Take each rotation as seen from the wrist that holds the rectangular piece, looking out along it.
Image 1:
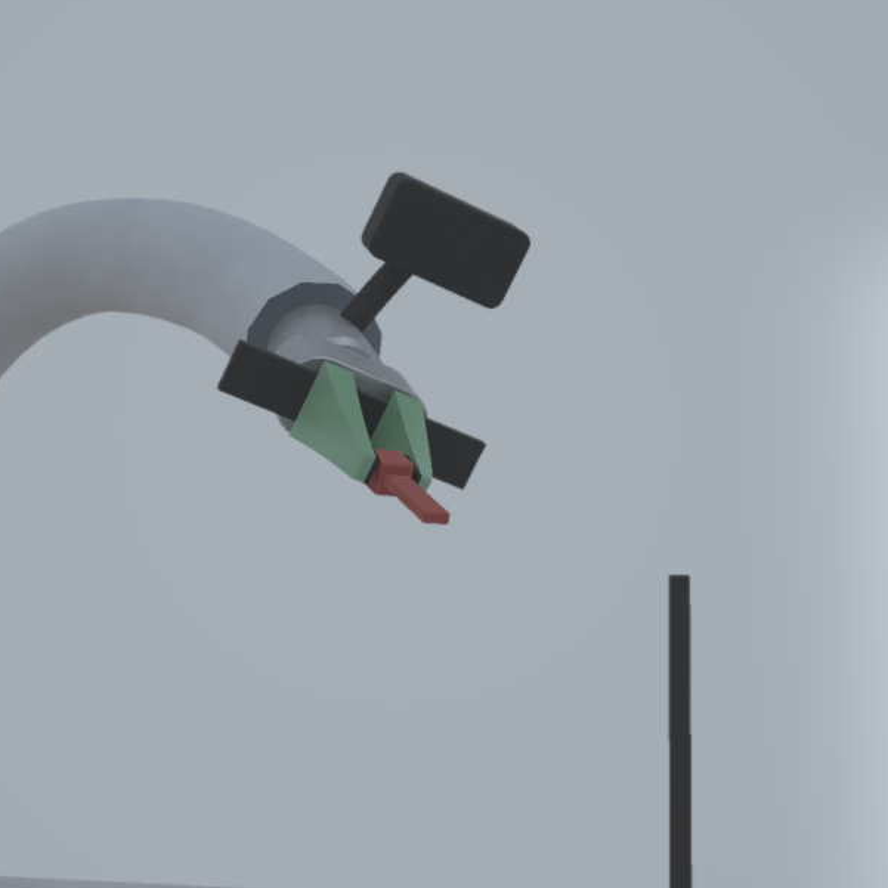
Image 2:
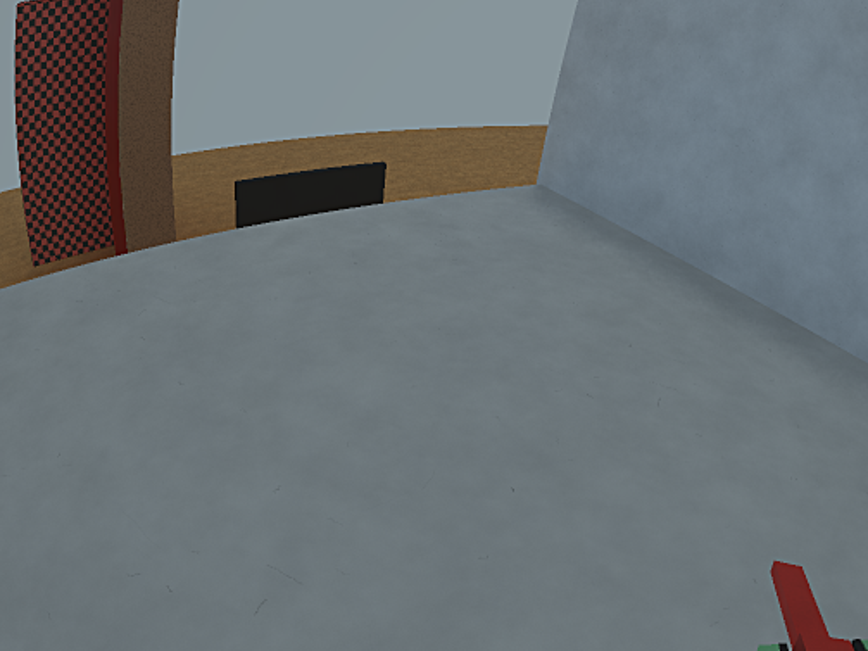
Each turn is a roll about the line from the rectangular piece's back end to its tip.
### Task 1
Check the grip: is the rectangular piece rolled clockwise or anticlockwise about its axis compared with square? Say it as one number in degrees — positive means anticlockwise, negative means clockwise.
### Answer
-17
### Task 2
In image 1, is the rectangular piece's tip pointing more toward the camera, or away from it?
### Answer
toward
